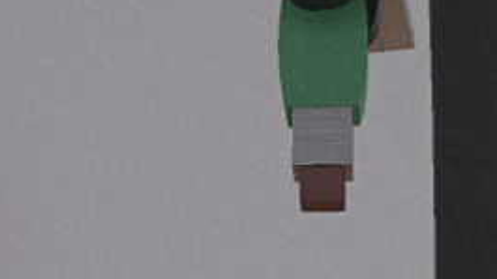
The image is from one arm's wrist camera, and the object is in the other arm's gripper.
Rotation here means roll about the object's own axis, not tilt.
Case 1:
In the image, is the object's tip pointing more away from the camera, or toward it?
toward
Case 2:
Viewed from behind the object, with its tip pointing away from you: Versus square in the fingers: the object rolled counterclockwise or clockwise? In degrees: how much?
9° counterclockwise
